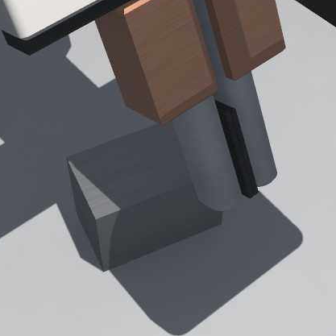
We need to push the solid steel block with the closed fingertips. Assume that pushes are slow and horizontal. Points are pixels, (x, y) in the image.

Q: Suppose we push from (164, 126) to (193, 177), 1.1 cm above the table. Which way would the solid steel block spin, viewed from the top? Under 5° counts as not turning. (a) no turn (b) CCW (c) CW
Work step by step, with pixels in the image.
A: In the image, it goes mostly down.
The center of mass is at (147, 192). Projected to the push's height, it's at (148, 205).
The push's line passes right of the center of mass.
Pushing down, right of the center of mass, turns it clockwise.
Answer: c
